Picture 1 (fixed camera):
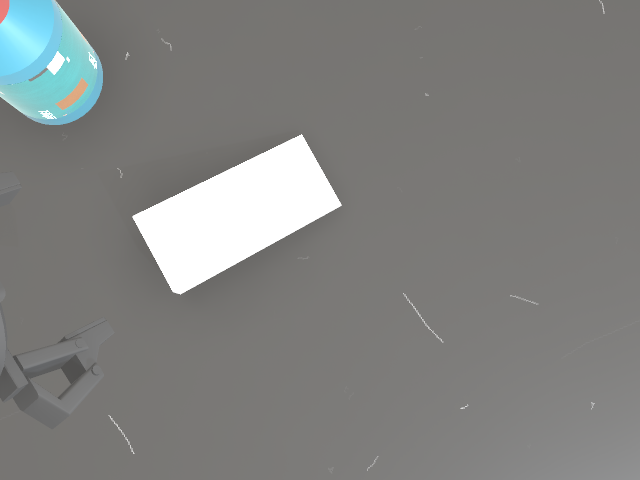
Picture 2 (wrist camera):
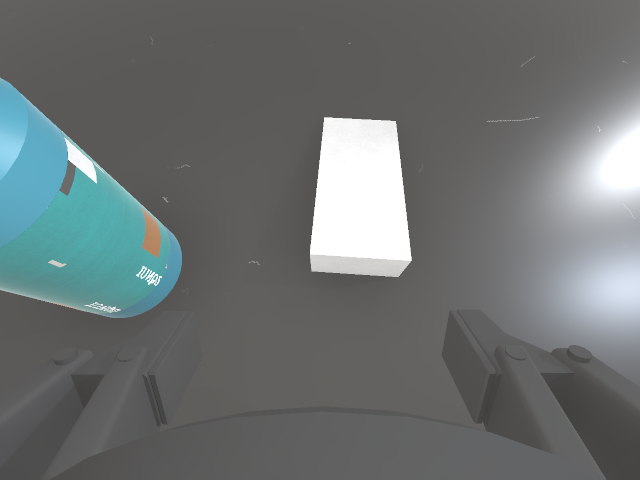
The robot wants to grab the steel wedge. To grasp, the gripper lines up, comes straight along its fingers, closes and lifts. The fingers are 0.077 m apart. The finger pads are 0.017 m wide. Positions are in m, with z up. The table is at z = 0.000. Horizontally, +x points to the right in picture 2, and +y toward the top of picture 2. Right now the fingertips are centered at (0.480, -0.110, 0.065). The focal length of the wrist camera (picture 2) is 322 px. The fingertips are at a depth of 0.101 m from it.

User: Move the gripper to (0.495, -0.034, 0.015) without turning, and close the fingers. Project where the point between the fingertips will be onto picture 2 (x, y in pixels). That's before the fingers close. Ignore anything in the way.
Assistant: (349, 199)

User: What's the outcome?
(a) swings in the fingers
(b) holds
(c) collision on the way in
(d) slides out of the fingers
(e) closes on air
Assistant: b

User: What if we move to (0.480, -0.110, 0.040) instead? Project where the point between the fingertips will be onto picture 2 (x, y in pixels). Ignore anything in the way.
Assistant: (321, 340)

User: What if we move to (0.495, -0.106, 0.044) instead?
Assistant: (361, 329)
